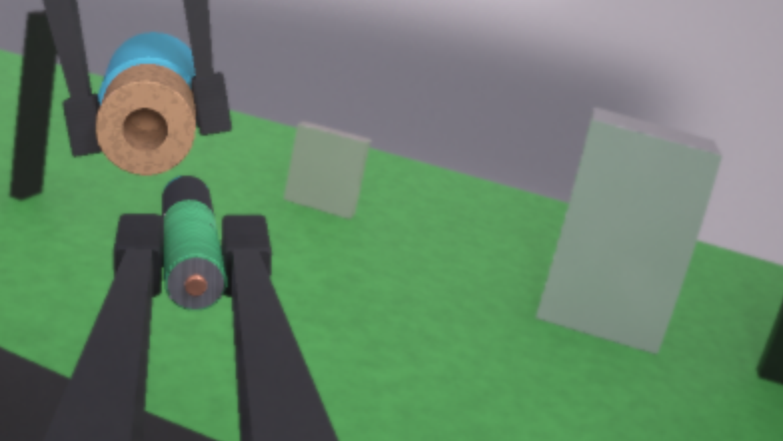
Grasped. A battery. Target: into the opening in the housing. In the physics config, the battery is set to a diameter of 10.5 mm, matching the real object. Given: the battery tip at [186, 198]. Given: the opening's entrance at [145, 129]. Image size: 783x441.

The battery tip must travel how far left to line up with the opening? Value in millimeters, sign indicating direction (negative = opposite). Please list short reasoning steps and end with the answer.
Leading end at [186, 198], opening at [145, 129]
Gap along the axis ≈ 28.0 mm
Pushed straight in, it lands at [187, 152]
Its miss has a component of 44.1 px right
Scale that way ≈ 4.14 px/mm
Offset = 44.1 / 4.14 = 10.7 mm
Final answer: 10.7
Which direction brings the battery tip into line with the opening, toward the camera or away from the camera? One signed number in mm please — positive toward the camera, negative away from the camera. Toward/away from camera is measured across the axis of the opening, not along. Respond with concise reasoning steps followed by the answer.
Leading end at [186, 198], opening at [145, 129]
Gap along the axis ≈ 28.0 mm
Pushed straight in, it lands at [187, 152]
Its miss has a component of 18.5 px away from the camera
Scale that way ≈ 3.89 px/mm
Offset = 18.5 / 3.89 = 4.8 mm
Final answer: 4.8
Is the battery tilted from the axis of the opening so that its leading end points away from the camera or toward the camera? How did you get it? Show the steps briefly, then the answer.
If it were straight, the battery would be seen about 23° from end-on
It's seen about 19° from end-on
Its back end leans 23 - 19 = 4° toward the camera, so its leading end points away from the camera
Final answer: Away
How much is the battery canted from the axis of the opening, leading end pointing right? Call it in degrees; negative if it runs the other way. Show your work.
Leading end at [186, 198]
30 mm back along its center line: [192, 251]
If it were straight, that would be at [184, 263]
The difference has a component of 6.4 px right
At about 5.47 px/mm, that's 6.4 / 5.47 = 1.2 mm
Its back end leans asin(1.2 / 30) = 2° that way, so its leading end points left
Final answer: -2
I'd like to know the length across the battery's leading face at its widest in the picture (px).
47 px
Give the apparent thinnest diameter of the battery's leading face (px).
44 px
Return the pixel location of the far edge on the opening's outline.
[143, 150]
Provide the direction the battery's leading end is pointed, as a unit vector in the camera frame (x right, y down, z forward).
[-0.07, -0.29, 0.96]
